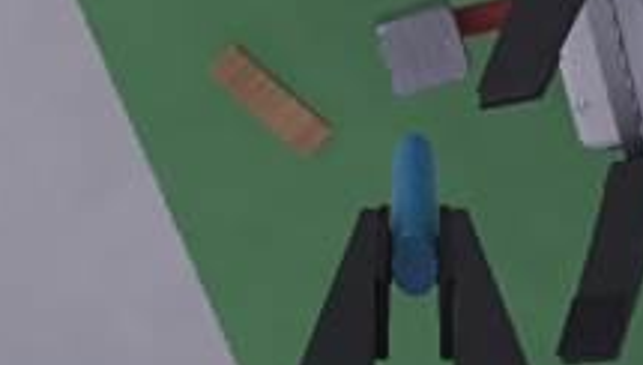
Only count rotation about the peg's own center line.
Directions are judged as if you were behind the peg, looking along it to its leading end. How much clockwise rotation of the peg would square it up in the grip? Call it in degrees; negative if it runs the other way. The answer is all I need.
4.9
